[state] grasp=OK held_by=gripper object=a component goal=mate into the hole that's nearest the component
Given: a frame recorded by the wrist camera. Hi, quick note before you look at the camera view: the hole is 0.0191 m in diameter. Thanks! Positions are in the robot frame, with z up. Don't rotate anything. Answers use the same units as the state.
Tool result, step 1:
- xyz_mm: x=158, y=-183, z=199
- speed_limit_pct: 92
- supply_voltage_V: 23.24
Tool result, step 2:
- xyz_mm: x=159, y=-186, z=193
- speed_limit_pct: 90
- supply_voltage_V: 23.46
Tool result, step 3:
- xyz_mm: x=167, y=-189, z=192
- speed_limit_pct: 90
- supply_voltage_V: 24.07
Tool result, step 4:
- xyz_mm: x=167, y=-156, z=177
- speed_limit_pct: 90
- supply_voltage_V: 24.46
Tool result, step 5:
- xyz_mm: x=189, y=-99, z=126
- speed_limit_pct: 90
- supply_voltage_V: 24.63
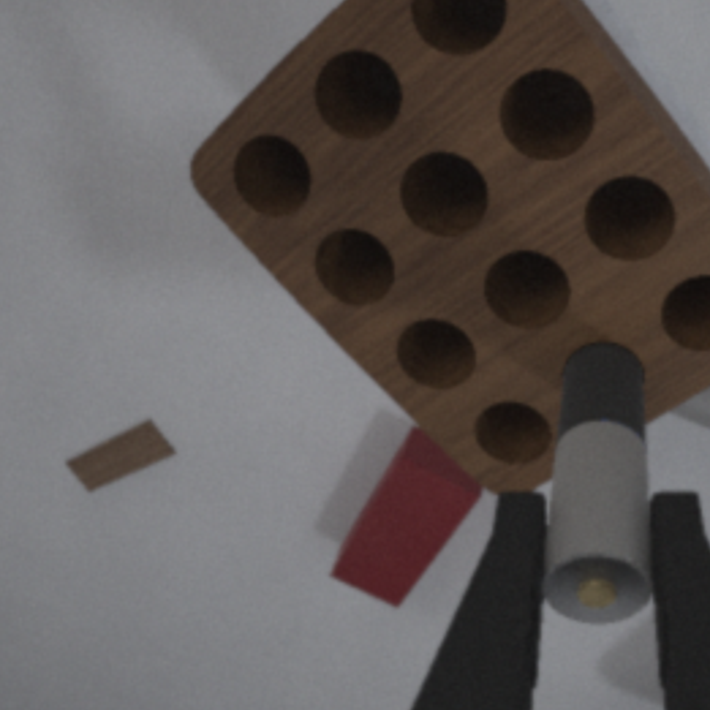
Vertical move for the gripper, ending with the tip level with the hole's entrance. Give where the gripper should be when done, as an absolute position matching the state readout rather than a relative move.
x=189, y=-99, z=126

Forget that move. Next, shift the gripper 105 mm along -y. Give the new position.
x=189, y=-204, z=126
